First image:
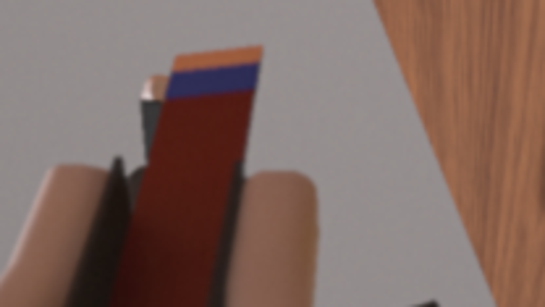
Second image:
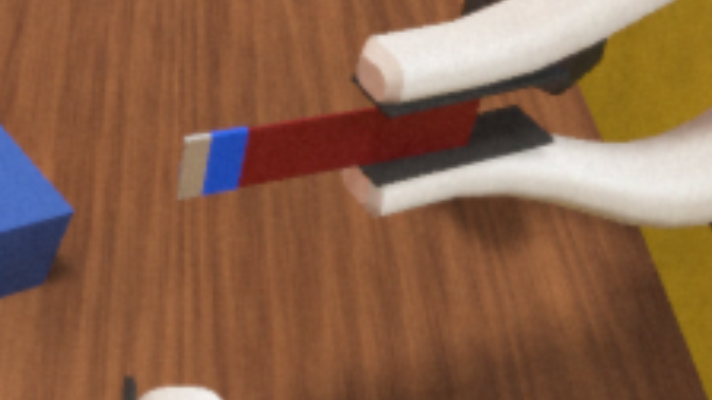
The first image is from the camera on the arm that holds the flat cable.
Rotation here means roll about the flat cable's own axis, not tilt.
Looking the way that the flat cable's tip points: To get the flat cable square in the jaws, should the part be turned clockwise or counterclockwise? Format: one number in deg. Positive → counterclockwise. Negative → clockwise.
-8

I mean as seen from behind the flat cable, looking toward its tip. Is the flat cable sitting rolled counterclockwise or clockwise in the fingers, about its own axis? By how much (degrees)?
Counterclockwise, 8°

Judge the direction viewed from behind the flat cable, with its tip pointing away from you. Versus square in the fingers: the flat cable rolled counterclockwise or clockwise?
Counterclockwise
